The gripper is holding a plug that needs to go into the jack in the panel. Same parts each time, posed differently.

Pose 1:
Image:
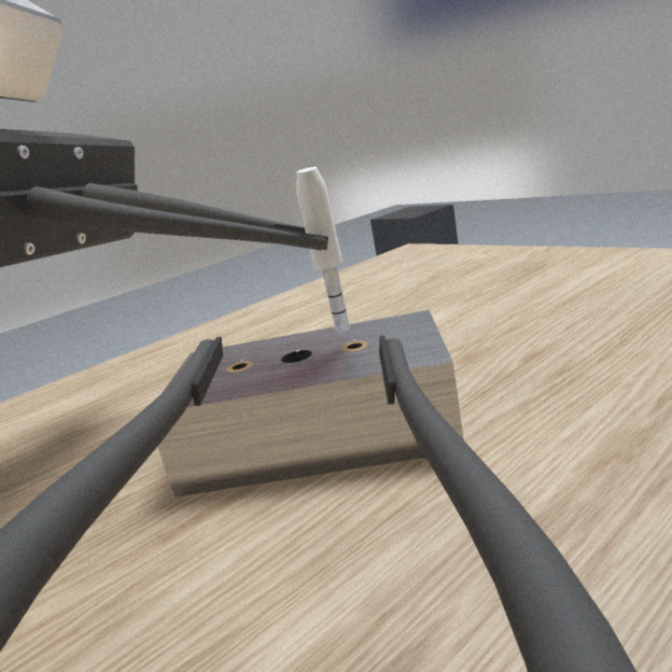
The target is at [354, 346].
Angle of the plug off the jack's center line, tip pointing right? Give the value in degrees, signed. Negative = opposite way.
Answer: +1

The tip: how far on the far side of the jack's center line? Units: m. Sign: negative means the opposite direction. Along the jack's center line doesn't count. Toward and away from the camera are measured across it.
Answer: +0.001
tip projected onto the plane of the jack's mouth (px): [346, 347]
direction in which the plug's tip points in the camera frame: [0.21, 0.89, 0.40]

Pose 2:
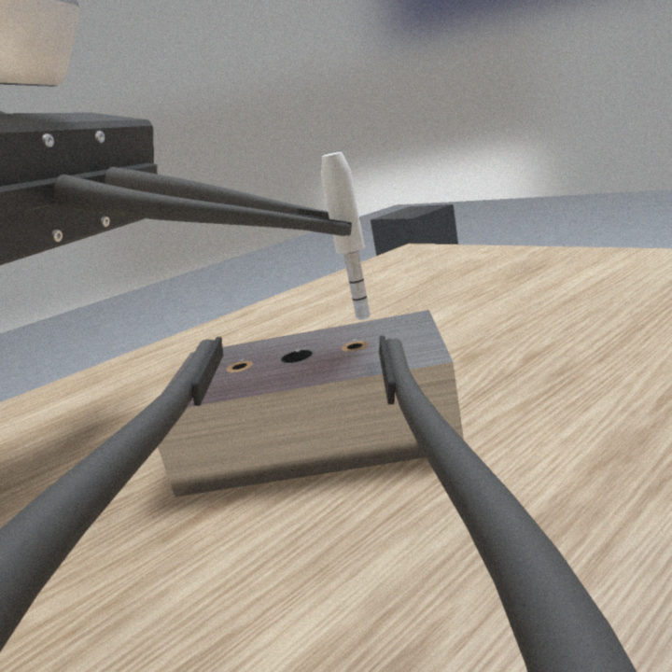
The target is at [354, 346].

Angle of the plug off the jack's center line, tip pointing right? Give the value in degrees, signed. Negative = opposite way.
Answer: 0

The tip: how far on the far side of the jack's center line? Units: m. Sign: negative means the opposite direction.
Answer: +0.002
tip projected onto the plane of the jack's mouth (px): [368, 342]
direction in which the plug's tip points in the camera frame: [0.20, 0.92, 0.34]

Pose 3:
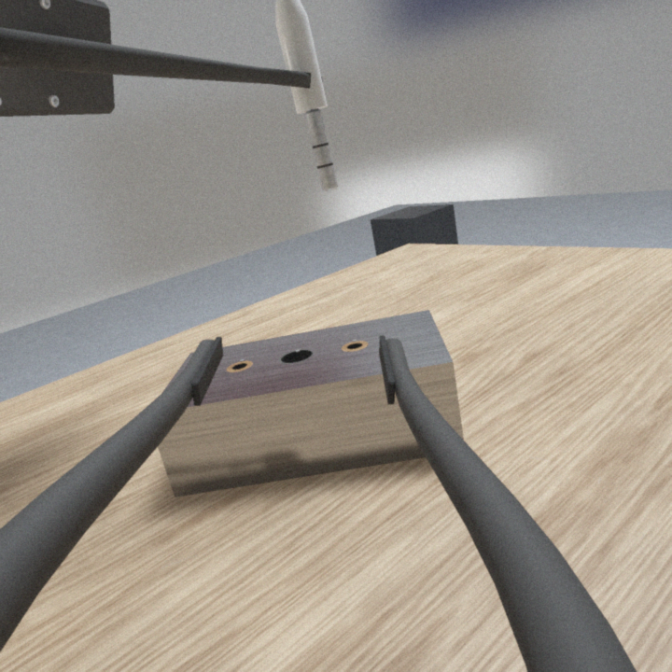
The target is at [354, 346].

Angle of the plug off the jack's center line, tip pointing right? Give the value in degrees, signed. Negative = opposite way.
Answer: +2

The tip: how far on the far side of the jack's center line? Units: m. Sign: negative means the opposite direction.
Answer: 0.000
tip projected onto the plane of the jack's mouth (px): [360, 344]
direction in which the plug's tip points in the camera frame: [0.23, 0.92, 0.32]

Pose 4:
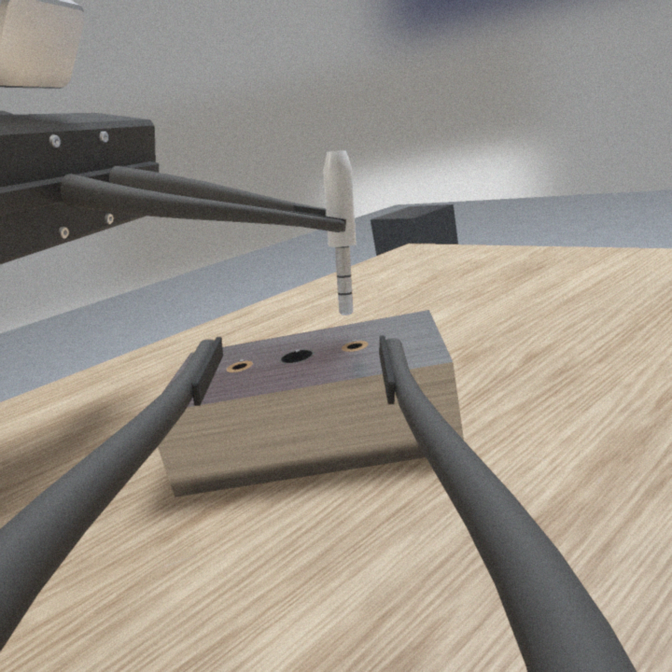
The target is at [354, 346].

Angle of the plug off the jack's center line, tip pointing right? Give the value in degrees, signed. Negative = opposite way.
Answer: -8

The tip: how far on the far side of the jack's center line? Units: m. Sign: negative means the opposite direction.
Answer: +0.009
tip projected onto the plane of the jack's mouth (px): [351, 339]
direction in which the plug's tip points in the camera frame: [0.06, 0.97, 0.25]
